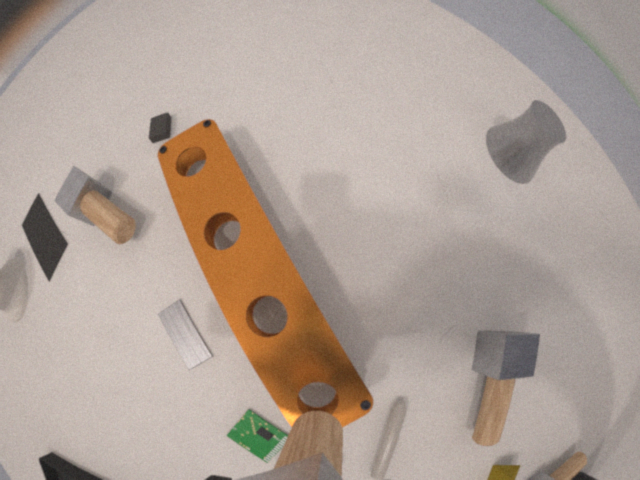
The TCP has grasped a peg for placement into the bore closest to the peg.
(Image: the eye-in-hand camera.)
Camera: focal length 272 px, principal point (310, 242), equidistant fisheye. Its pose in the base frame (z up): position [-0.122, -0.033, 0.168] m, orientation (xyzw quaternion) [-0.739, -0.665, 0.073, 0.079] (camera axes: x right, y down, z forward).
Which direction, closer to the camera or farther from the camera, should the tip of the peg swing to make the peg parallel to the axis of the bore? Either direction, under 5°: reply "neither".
neither
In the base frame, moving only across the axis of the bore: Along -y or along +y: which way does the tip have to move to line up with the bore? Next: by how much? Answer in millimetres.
1.0 mm +y
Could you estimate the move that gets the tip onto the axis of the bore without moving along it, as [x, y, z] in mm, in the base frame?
[-3.0, 1.0, 0.0]
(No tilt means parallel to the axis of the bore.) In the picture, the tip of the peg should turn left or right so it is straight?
left
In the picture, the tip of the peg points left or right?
right
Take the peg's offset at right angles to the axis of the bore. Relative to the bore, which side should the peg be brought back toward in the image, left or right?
Right
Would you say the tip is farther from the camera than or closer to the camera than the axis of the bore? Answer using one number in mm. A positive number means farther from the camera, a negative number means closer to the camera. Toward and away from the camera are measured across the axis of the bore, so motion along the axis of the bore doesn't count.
3.0
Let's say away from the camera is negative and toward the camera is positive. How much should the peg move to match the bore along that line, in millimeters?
+3.0 mm
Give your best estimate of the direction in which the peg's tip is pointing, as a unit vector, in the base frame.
[-0.02, 0.12, -0.99]
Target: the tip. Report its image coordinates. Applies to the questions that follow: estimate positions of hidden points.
(317, 430)
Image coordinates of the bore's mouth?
(317, 401)
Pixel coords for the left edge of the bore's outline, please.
(296, 402)
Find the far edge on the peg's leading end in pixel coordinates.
(318, 446)
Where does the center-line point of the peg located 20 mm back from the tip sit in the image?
(312, 455)
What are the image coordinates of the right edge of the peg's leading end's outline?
(338, 430)
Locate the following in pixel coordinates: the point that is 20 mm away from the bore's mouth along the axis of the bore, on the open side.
(318, 416)
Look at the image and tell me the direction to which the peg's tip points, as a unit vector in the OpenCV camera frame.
[0.12, 0.18, 0.98]
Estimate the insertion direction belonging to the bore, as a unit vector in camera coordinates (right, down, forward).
[0.00, 0.21, 0.98]
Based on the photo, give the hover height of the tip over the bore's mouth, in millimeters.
28.7
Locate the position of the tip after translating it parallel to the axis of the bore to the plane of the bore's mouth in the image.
(316, 406)
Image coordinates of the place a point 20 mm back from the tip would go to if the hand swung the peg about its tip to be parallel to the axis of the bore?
(318, 453)
